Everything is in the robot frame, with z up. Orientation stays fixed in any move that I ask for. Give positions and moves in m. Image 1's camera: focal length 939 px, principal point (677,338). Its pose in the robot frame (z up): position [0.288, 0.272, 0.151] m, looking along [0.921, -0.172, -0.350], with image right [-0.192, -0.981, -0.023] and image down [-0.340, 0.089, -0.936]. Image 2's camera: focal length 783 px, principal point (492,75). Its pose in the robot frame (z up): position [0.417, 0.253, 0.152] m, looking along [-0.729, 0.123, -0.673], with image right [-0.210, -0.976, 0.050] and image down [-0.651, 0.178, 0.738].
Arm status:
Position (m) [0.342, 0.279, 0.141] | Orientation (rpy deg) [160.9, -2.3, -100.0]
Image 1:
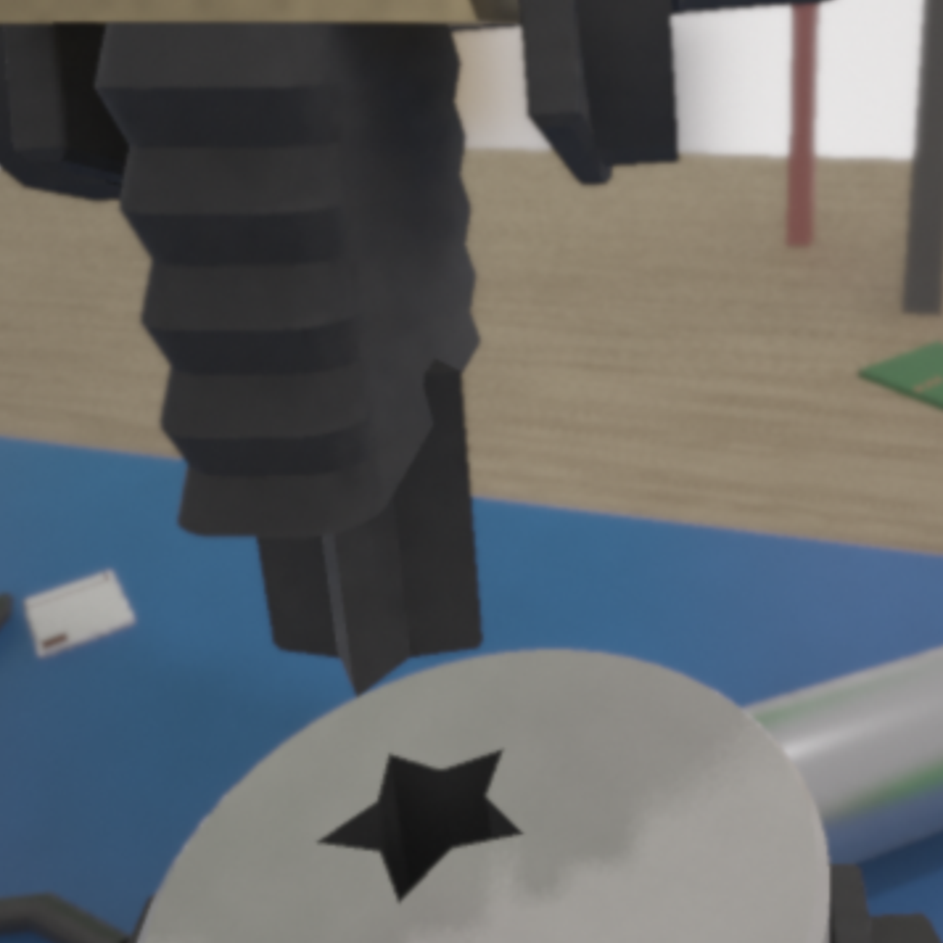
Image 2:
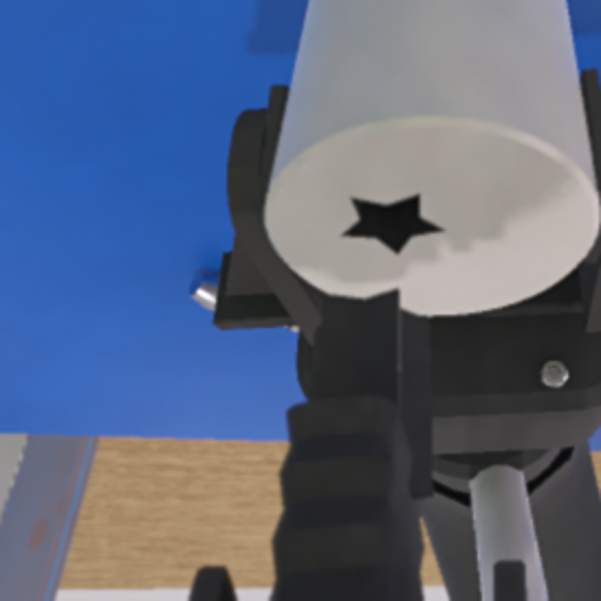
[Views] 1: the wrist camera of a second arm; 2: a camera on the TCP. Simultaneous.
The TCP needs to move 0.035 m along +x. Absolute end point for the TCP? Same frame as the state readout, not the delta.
[0.377, 0.279, 0.141]

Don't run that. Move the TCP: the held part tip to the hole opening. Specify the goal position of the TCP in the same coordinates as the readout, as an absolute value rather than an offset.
[0.339, 0.278, 0.128]
